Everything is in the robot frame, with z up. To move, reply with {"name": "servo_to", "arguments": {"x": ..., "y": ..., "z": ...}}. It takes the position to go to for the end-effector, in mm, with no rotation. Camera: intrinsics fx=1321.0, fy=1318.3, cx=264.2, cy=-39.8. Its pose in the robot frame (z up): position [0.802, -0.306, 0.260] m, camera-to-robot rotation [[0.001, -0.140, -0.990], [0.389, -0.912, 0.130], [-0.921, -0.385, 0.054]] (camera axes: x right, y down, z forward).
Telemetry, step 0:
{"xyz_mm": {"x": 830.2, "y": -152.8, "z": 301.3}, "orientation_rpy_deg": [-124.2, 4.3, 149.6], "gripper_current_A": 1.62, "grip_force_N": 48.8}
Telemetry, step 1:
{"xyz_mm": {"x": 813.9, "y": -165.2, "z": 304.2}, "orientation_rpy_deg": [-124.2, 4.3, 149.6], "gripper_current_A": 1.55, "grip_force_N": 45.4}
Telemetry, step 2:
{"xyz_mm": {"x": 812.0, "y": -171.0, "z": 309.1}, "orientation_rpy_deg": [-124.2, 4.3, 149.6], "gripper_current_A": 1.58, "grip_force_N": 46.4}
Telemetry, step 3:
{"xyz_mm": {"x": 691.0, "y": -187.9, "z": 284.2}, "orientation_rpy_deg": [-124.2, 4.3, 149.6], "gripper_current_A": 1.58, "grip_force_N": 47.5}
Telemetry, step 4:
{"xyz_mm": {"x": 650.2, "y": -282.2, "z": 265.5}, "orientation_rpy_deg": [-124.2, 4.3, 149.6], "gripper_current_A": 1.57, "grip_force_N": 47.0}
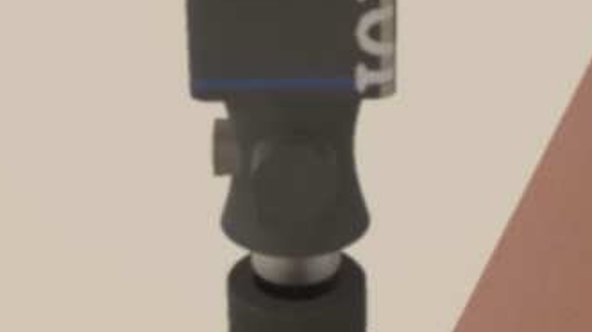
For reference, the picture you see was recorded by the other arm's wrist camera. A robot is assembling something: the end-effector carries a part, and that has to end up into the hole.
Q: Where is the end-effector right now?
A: {"x": 650.2, "y": -282.2, "z": 265.5}
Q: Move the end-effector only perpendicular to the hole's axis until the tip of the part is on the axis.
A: {"name": "servo_to", "arguments": {"x": 650.2, "y": -282.2, "z": 265.5}}
